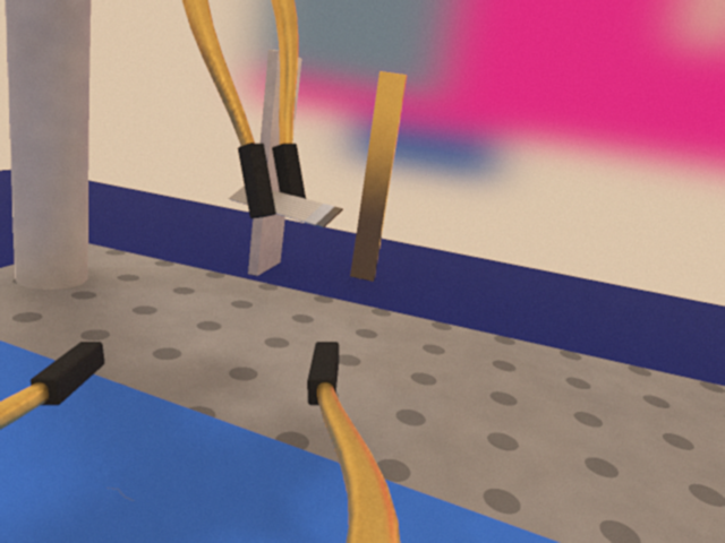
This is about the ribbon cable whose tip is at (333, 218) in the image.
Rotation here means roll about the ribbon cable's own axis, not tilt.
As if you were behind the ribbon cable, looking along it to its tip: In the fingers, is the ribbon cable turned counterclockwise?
no
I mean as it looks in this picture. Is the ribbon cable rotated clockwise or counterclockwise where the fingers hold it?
counterclockwise
